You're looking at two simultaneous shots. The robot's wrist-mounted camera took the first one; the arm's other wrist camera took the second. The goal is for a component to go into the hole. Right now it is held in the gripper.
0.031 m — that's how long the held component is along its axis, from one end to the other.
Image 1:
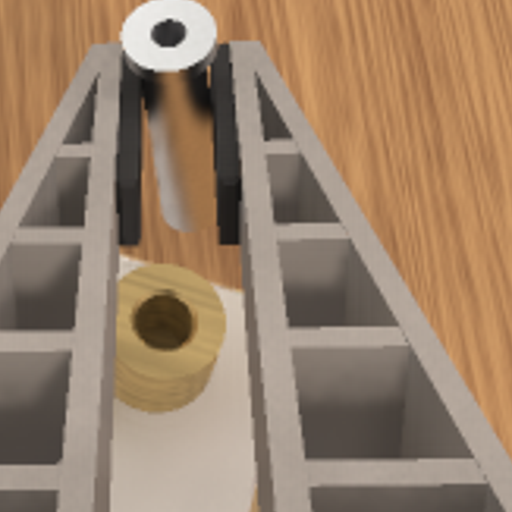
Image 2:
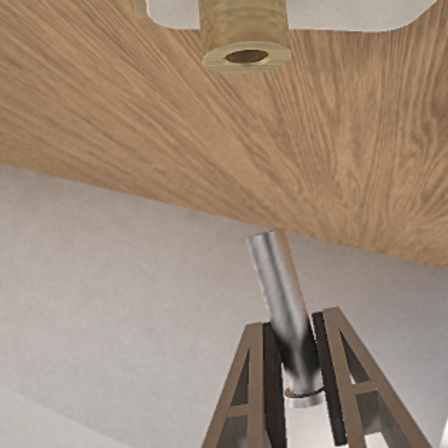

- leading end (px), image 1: (191, 206)
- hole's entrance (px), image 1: (164, 319)
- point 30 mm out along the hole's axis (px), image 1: (193, 213)
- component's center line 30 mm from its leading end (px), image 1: (169, 41)
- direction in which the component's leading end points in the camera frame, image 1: [0.09, 0.59, 0.80]
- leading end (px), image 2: (264, 232)
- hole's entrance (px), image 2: (247, 59)
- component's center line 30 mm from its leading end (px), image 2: (309, 390)
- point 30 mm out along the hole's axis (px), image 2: (261, 222)
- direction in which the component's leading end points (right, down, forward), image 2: [-0.28, -0.96, 0.00]
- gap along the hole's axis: 31.8 mm
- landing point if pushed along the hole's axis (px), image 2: (249, 58)
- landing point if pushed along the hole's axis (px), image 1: (161, 320)
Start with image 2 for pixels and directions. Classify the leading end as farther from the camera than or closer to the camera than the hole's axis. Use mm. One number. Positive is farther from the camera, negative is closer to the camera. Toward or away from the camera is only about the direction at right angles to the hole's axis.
-0.2
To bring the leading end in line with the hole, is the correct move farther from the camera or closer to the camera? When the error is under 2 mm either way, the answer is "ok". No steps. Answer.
ok
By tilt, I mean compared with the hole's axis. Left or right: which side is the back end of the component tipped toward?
Right
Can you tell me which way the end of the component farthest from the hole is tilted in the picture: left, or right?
Right
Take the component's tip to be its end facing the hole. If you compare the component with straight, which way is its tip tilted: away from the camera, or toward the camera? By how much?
Toward the camera, 3 degrees
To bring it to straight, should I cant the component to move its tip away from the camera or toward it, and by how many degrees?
Tip away from the camera, 3°
